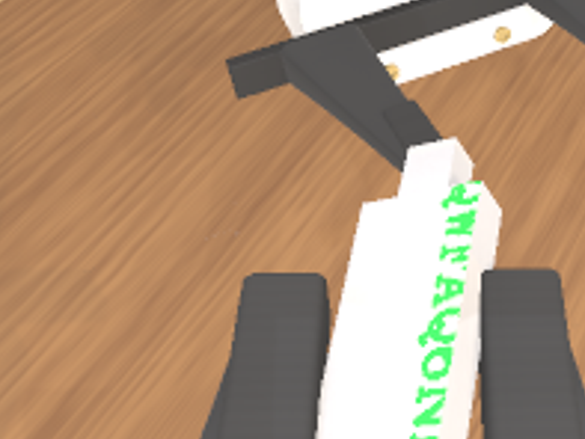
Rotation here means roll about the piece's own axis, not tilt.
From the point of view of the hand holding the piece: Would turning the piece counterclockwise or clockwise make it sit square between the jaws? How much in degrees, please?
clockwise, 27°
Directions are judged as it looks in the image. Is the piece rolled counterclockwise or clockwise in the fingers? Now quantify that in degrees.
counterclockwise, 27°
